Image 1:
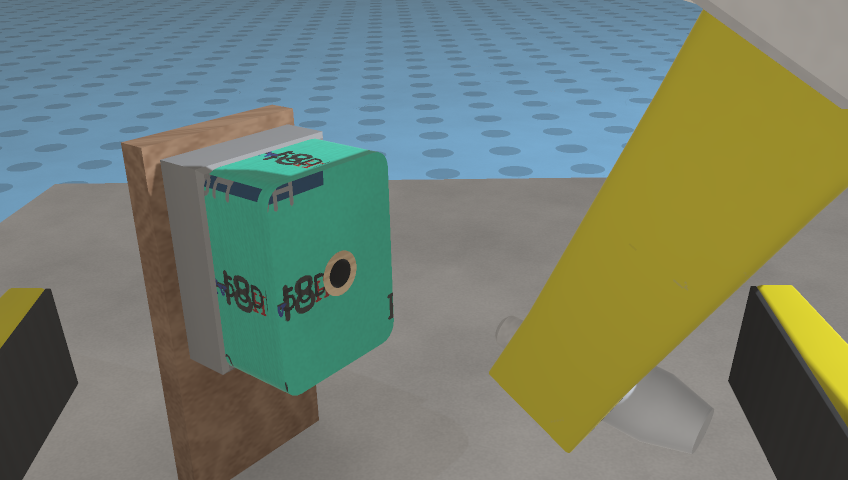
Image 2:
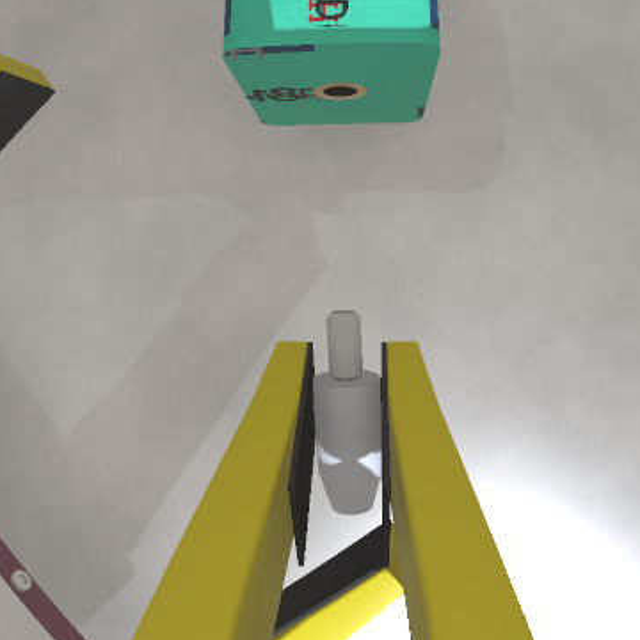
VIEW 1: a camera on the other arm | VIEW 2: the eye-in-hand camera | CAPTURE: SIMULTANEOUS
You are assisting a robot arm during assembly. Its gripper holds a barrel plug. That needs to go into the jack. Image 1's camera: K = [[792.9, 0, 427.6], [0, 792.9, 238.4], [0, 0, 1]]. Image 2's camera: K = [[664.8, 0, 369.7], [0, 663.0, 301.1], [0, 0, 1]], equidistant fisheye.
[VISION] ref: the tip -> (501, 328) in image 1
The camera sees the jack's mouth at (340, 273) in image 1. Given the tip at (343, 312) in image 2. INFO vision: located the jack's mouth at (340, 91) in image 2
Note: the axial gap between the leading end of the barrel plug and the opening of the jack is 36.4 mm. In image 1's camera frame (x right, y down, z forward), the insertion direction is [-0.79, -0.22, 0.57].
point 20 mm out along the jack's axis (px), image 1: (422, 301)
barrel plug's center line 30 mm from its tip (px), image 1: (674, 416)
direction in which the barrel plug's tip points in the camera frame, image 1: [-0.79, -0.37, 0.49]
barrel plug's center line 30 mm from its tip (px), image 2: (351, 483)
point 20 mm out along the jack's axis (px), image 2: (341, 209)
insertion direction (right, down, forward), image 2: [-0.02, -1.00, 0.00]
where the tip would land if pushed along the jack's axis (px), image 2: (340, 91)
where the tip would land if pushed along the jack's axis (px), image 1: (340, 273)

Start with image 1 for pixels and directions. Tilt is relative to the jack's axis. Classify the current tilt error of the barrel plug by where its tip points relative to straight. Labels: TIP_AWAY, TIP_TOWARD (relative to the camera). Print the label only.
TIP_TOWARD

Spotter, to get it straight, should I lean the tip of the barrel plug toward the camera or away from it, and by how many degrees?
Away from the camera, 6°

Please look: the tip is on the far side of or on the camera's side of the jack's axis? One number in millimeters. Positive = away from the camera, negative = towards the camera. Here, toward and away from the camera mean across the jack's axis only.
0

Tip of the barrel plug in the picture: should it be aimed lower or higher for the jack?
lower

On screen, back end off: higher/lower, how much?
Lower, 8°
